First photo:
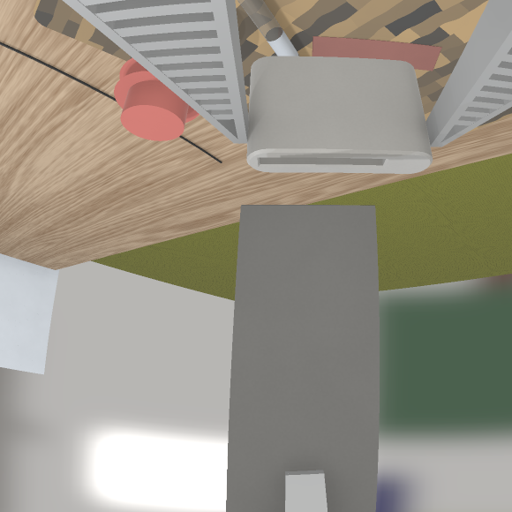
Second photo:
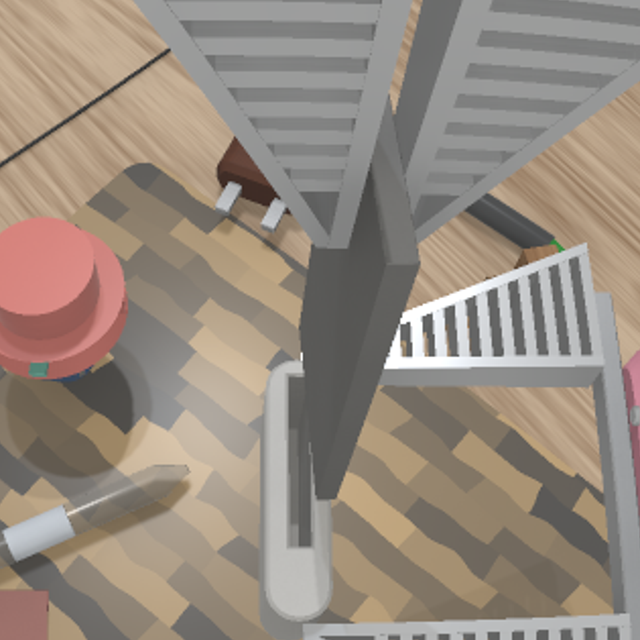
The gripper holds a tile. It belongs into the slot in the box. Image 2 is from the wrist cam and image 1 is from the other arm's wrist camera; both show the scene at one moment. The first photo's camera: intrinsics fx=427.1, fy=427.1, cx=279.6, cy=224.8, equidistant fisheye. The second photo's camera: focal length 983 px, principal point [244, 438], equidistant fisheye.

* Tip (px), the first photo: [308, 207]
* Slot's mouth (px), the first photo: [323, 162]
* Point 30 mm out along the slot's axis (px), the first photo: [327, 248]
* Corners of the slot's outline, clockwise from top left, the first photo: [259, 158], [386, 160], [383, 167], [260, 166]
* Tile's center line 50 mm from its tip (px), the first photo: [305, 371]
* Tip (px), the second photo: [316, 410]
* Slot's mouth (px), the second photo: [299, 458]
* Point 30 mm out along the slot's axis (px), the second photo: [310, 415]
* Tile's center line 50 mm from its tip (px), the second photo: [341, 304]
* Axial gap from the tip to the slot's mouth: 17.4 mm
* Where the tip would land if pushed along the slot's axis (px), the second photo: [310, 435]
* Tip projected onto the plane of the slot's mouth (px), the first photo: [306, 158]
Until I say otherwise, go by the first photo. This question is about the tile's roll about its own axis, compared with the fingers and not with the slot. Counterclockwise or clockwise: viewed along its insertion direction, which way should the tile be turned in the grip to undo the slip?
It should be turned clockwise in the grip.
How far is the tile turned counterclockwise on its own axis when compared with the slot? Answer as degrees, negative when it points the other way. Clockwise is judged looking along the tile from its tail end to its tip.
4
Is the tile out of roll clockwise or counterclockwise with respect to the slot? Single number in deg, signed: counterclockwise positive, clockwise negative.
4
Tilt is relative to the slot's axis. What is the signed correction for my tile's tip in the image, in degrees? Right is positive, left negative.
-2°
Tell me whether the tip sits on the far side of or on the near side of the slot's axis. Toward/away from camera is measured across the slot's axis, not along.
Near side
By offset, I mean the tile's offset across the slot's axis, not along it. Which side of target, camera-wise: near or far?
Near.
